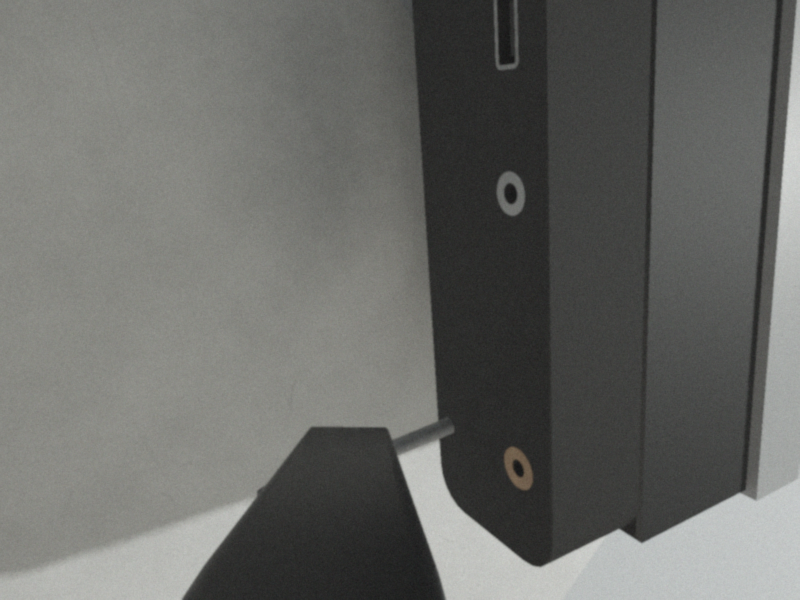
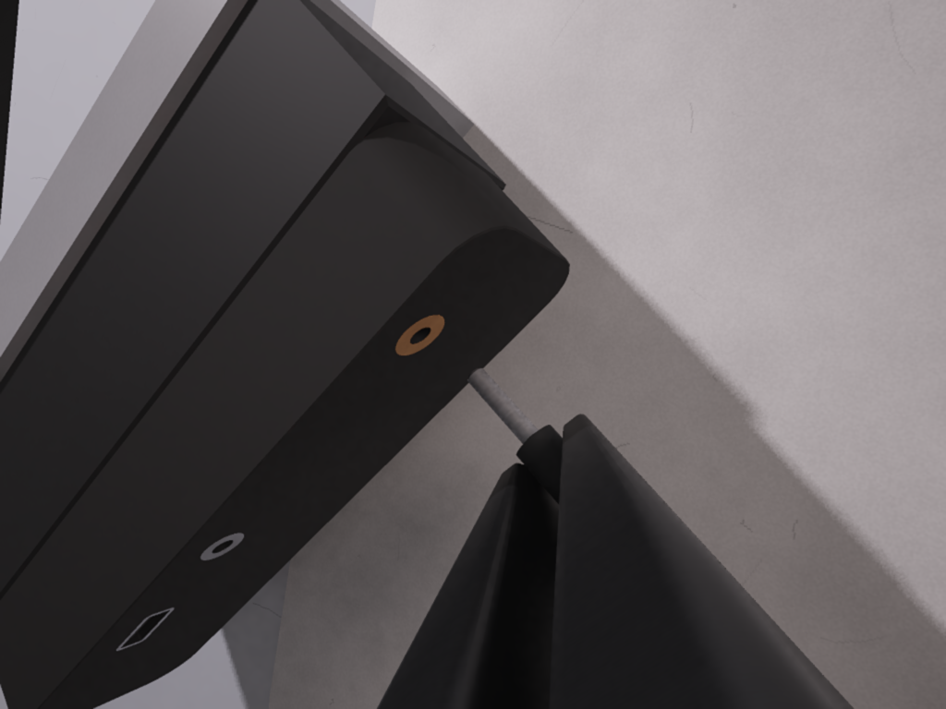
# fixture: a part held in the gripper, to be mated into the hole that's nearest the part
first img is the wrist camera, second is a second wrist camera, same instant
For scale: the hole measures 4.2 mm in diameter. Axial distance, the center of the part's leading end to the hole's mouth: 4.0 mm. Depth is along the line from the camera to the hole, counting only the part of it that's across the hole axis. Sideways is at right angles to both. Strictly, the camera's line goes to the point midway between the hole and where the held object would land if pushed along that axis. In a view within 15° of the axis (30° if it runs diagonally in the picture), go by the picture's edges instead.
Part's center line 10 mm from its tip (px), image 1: (416, 438)
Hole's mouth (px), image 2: (420, 335)
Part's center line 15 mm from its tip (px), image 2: (523, 428)
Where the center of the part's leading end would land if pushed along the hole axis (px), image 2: (462, 358)
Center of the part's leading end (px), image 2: (473, 373)
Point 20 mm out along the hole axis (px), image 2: (490, 427)
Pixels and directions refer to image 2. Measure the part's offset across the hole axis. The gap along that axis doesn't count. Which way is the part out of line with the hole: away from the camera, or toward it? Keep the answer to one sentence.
It is out of line away from the camera.
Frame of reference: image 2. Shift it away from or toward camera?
Toward
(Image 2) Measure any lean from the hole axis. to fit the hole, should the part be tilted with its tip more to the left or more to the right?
right
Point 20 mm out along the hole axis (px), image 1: (443, 497)
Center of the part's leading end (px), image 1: (451, 424)
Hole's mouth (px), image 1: (518, 468)
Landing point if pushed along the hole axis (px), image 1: (465, 419)
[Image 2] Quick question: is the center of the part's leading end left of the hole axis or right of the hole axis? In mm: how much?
3.5 mm right
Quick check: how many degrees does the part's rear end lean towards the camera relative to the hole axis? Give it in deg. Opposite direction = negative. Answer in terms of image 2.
+1
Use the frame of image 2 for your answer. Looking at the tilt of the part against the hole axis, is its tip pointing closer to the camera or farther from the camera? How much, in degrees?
1° farther
